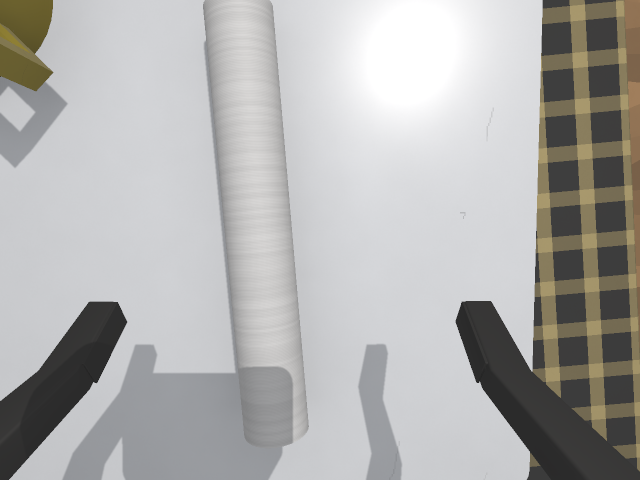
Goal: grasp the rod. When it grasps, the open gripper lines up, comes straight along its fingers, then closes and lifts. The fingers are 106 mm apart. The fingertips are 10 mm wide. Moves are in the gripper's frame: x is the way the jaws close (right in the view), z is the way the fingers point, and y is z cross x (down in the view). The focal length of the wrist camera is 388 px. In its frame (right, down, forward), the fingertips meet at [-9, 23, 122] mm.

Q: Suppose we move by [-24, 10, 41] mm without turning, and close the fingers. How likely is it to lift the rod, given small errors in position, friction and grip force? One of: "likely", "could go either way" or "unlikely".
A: unlikely

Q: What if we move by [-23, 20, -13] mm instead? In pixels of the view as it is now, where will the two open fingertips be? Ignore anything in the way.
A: [55, 383] and [384, 383]

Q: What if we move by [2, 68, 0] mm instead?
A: [177, 417] and [427, 417]
